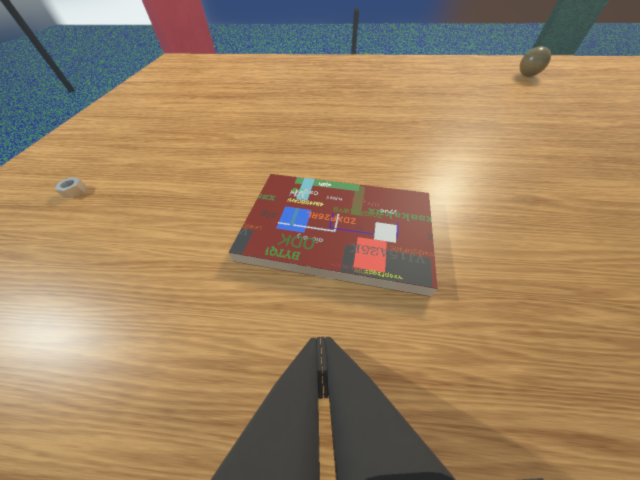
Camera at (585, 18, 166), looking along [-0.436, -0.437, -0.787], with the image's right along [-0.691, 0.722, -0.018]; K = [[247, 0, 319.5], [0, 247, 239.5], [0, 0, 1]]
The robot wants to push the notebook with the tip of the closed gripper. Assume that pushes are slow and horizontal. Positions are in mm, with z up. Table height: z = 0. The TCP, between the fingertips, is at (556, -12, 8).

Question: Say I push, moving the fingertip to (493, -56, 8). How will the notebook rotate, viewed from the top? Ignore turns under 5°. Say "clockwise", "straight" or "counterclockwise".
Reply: straight

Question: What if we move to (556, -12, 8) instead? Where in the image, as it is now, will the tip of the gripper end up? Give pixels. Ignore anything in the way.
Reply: (321, 347)
